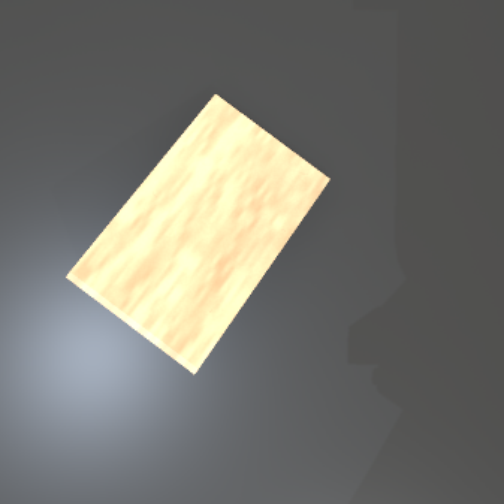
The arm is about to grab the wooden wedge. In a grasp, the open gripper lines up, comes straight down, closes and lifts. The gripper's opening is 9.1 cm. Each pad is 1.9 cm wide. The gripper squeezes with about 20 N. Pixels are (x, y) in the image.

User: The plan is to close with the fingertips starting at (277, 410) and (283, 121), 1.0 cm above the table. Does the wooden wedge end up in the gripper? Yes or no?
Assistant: No
